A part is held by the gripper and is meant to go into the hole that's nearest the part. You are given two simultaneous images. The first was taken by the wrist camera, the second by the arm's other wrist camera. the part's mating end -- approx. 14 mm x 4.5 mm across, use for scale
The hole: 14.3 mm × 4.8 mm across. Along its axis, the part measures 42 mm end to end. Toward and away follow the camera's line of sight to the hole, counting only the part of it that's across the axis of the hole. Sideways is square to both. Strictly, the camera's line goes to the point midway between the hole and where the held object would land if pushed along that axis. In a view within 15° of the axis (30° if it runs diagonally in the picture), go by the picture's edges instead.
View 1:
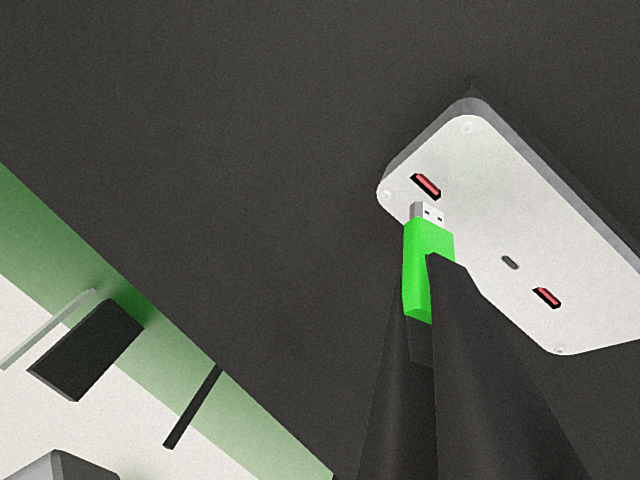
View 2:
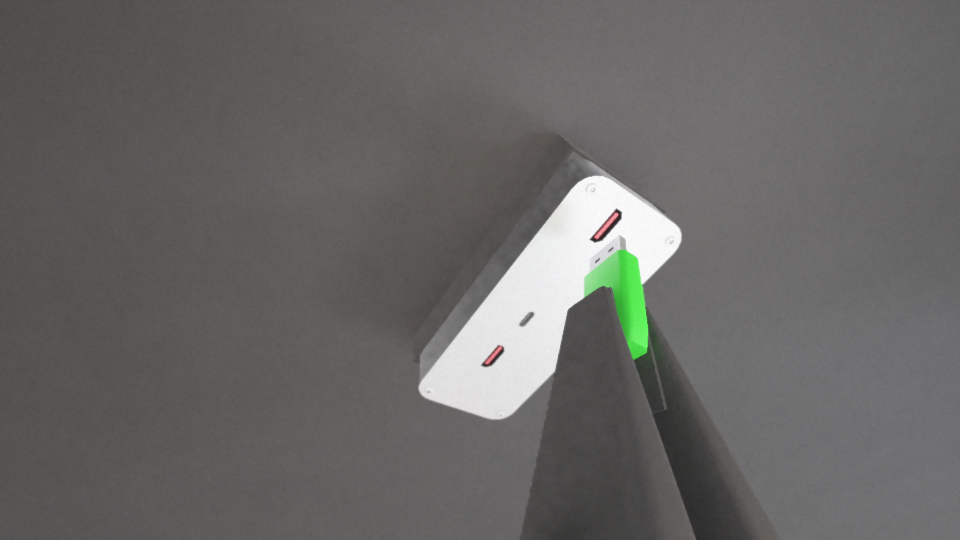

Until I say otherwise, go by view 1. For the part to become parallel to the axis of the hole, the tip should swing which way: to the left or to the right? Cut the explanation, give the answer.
right
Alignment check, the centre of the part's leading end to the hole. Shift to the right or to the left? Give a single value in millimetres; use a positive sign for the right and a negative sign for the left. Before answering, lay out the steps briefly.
Tip at [428, 209], hole at [426, 186]
Gap along the axis ≈ 11.0 mm
Pushed straight in, it lands at [431, 194]
Its miss has a component of 6.8 px to the right
Scale that way ≈ 2.66 px/mm
Offset = 6.8 / 2.66 = 2.6 mm
Final answer: -2.6
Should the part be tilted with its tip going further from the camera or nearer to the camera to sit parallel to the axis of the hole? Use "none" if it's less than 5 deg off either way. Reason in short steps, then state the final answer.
Tip at [428, 209]
30 mm back along its center line: [429, 282]
If it were straight, that would be at [416, 262]
The difference has a component of 20.4 px further from the camera
At about 2.31 px/mm, that's 20.4 / 2.31 = 8.8 mm
Its tail end leans asin(8.8 / 30) = 17° that way, so its tip points nearer to the camera
Final answer: further
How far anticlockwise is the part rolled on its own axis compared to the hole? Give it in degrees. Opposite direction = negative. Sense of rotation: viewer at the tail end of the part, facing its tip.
3
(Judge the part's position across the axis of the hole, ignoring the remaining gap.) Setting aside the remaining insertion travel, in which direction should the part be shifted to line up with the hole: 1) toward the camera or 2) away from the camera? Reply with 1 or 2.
1
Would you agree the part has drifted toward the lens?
No
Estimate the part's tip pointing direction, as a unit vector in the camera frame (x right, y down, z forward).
[0.16, -0.83, 0.53]
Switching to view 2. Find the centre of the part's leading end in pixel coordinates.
[608, 249]
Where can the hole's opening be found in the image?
[607, 227]
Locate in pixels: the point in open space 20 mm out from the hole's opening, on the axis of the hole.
[630, 256]
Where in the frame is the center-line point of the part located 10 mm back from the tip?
[610, 270]
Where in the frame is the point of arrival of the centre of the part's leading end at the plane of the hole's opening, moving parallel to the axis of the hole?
[597, 234]
